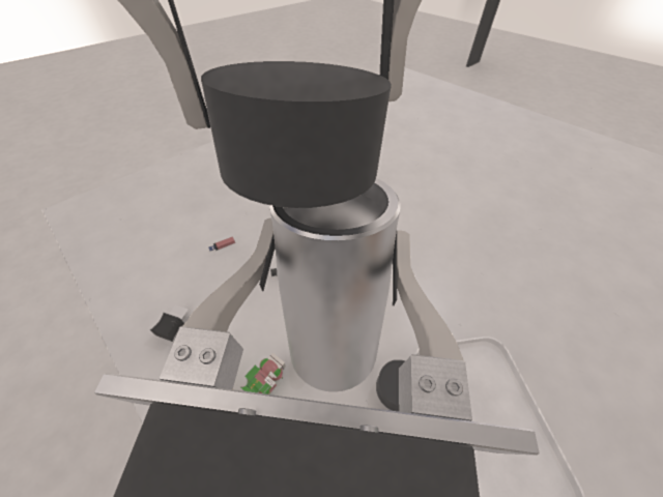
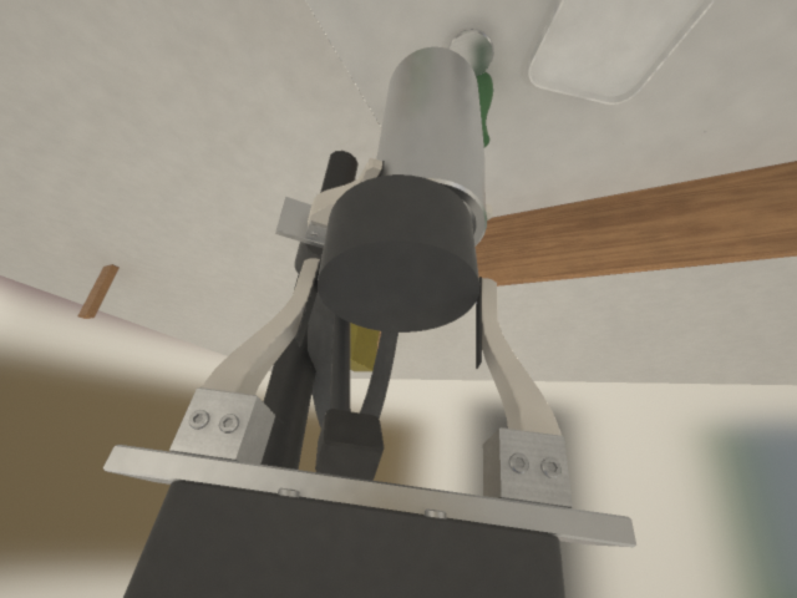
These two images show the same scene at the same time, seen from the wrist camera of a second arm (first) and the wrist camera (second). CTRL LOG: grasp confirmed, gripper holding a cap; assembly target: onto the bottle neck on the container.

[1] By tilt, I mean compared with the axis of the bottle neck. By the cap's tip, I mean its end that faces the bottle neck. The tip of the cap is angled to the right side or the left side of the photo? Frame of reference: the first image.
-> It is angled to the left side.
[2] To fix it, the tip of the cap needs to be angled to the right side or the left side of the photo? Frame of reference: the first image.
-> It needs to be angled to the right side.
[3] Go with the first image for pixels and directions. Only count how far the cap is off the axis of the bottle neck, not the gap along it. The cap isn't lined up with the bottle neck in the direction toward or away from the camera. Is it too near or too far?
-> Too far
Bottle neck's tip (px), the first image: (335, 197)
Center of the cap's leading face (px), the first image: (300, 167)
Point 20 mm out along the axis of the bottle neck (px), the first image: (335, 147)
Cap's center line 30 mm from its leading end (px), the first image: (298, 77)
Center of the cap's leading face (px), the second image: (400, 233)
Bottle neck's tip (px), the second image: (427, 228)
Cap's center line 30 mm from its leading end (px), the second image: (398, 294)
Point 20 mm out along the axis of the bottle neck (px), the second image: (426, 263)
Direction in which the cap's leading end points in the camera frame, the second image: [0.02, -0.84, 0.55]
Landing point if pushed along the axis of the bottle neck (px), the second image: (401, 214)
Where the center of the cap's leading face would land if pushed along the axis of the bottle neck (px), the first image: (302, 193)
